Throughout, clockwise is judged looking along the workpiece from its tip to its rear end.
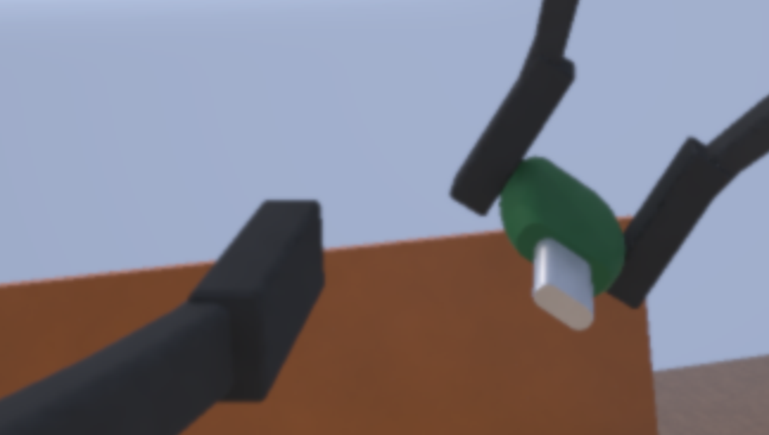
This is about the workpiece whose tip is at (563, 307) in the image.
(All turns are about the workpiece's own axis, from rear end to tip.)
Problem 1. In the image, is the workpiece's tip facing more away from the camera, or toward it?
Toward
